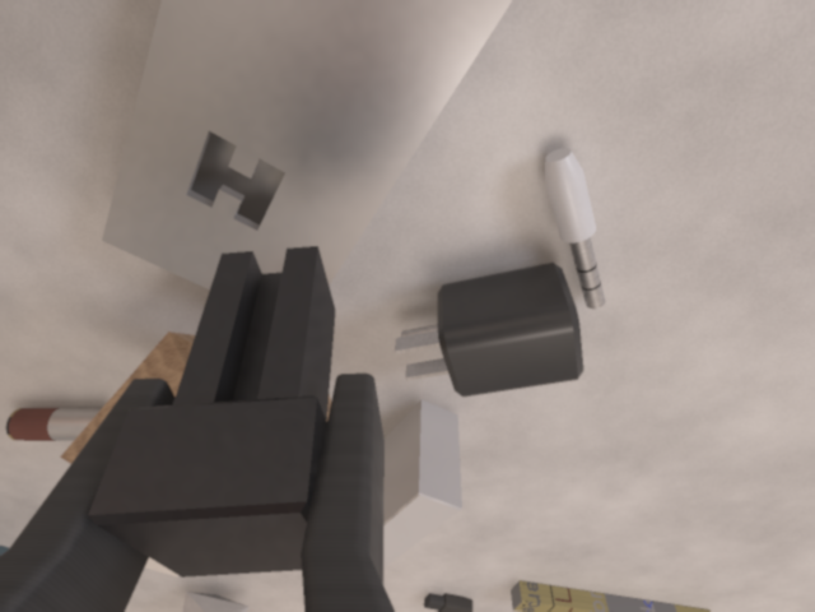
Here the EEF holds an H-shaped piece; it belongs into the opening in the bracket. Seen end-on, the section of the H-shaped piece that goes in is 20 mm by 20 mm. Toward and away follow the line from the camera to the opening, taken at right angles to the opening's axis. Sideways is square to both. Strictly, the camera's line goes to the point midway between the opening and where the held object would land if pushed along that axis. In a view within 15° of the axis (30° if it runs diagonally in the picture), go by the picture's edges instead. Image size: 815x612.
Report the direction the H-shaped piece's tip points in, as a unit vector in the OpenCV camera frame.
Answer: [-0.04, -0.74, 0.67]
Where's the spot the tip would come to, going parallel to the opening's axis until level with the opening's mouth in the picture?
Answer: (313, 208)
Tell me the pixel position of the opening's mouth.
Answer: (234, 184)
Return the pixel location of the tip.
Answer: (282, 283)
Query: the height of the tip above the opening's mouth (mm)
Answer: 35.2 mm
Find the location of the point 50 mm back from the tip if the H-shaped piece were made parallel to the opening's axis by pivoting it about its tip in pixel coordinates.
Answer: (195, 493)
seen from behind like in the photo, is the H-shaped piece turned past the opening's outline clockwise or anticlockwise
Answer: anticlockwise
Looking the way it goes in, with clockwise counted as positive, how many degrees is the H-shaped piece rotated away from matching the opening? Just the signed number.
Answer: -36
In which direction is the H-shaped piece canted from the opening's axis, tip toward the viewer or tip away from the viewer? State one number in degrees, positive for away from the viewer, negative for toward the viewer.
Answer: -5
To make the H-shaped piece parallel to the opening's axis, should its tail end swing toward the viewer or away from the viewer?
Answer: Toward
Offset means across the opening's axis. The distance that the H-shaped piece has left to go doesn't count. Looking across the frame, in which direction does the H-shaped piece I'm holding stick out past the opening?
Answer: To the right.
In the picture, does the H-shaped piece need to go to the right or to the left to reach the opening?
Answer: It needs to go to the left.
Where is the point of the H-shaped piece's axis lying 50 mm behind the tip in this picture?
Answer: (238, 519)
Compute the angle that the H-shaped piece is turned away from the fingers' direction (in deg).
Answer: 11°
